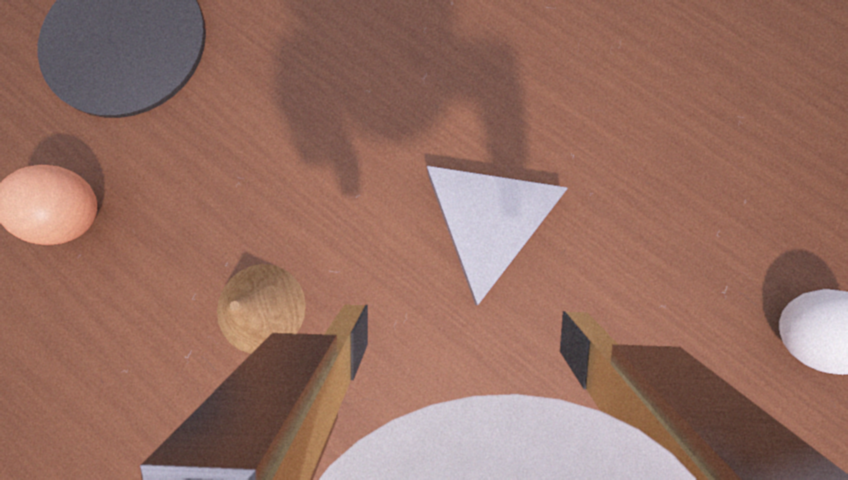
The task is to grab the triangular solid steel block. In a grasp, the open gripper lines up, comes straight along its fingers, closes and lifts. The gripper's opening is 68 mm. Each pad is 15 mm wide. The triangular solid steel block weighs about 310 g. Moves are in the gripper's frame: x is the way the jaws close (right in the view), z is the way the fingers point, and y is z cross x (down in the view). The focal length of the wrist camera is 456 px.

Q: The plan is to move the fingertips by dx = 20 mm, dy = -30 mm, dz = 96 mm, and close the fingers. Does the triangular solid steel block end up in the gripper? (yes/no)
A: no

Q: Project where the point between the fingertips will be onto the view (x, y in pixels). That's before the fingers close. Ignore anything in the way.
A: (493, 215)

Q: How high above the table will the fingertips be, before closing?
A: 11 mm

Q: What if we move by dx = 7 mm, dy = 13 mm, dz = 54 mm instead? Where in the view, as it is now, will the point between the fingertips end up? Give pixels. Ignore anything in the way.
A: (472, 315)

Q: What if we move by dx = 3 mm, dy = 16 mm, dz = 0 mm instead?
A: (470, 370)
